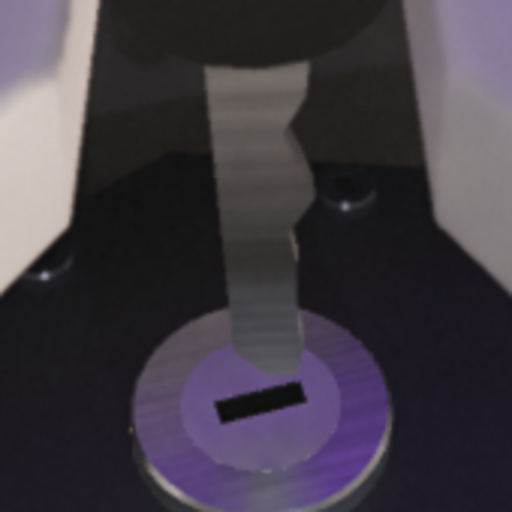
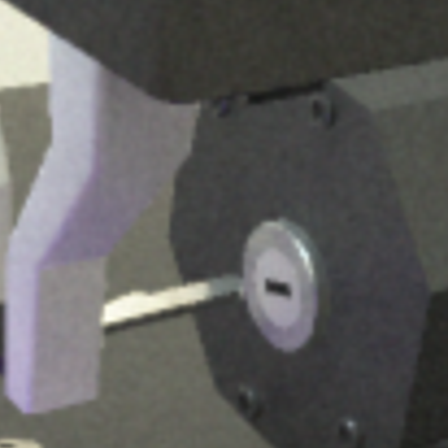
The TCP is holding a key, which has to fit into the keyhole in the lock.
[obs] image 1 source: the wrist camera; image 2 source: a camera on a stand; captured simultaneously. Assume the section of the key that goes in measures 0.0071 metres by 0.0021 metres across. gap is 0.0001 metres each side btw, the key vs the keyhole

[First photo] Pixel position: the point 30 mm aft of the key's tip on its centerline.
(259, 75)

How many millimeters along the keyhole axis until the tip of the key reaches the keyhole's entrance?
6.4 mm

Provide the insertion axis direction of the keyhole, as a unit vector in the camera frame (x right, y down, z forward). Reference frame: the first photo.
[0.01, 0.82, 0.57]

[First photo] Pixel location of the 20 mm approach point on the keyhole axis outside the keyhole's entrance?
(257, 227)

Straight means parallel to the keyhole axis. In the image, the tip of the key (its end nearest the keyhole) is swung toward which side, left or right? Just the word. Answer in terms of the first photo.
right

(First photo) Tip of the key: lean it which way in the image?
Left

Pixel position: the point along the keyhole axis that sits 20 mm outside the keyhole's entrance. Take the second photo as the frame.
(173, 313)

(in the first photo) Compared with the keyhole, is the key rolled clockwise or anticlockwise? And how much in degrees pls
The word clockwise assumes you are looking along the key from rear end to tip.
Clockwise, 16.0°

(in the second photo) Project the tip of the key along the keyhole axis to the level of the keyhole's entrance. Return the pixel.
(272, 276)

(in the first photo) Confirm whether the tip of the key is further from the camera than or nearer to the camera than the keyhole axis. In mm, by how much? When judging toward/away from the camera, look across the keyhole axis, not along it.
Nearer, 1.4 mm

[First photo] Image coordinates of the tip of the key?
(281, 364)

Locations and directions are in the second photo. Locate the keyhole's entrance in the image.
(278, 288)

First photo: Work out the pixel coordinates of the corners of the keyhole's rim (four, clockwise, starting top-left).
(213, 401), (299, 379), (308, 402), (221, 425)

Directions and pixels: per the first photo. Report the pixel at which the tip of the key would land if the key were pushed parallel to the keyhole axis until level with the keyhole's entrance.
(282, 416)

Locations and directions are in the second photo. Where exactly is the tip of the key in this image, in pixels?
(240, 284)

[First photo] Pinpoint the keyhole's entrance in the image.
(260, 402)

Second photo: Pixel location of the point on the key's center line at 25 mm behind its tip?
(110, 315)
